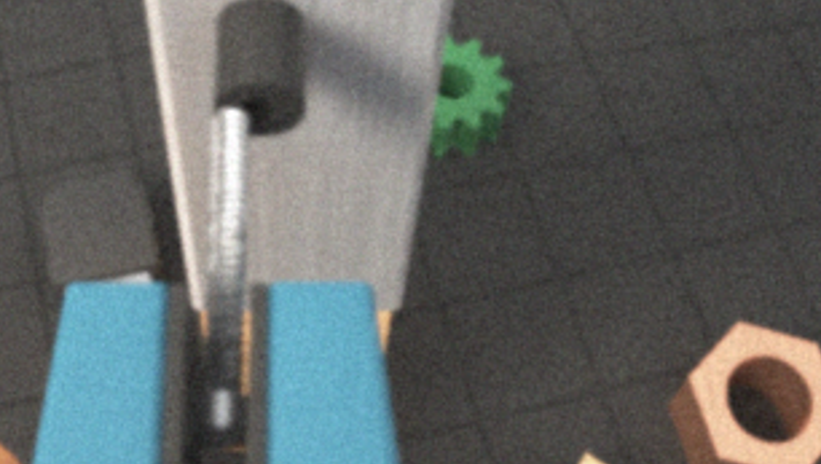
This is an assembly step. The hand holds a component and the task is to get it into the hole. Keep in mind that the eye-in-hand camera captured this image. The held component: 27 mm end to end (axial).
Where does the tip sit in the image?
[230, 117]
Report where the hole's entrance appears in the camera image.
[259, 110]
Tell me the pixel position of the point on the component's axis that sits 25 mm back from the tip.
[223, 408]
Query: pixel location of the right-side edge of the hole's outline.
[280, 111]
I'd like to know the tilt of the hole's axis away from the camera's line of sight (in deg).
54.9 deg
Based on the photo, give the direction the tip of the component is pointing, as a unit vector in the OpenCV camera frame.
[0.00, -0.92, 0.40]
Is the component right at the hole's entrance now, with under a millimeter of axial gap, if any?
yes
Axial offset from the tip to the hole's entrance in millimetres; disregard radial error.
0 mm
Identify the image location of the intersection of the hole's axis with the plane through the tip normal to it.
[259, 112]
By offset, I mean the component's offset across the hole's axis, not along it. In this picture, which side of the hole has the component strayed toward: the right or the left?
It has strayed toward the left.
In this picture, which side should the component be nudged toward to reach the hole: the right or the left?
It should be nudged toward the right.
